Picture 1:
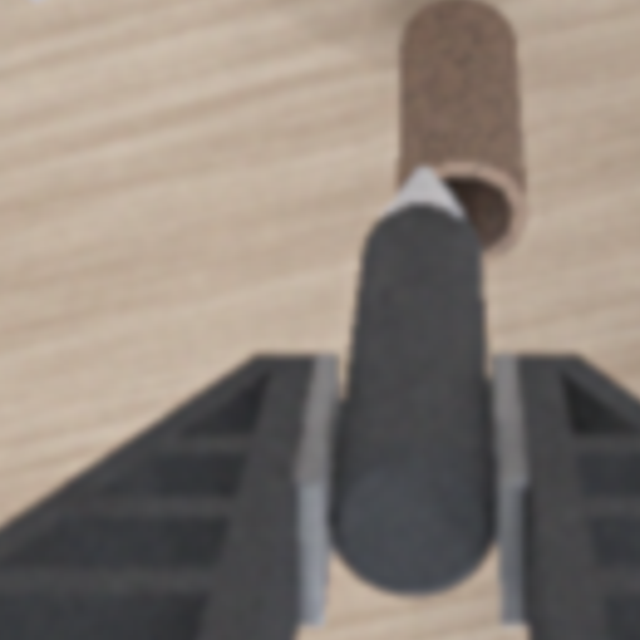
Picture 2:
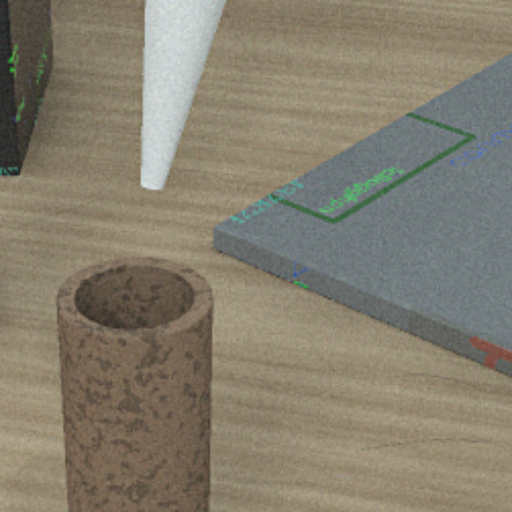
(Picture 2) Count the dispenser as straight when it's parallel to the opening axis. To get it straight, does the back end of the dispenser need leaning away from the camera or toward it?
Toward the camera
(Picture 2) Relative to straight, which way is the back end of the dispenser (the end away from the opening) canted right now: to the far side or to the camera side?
Far side
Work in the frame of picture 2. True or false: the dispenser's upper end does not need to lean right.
true
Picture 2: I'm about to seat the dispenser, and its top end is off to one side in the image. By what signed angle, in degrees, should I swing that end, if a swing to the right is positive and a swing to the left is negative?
-11°
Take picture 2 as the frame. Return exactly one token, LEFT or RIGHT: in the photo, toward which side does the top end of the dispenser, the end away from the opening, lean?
RIGHT
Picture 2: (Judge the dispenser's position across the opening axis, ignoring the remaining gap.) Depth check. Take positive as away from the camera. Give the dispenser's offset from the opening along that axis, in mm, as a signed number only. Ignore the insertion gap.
+10.2
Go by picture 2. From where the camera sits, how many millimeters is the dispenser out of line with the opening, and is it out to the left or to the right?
1.8 mm, to the right
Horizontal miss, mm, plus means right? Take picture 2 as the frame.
1.8 mm
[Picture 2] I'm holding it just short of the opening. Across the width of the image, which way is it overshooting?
To the right.
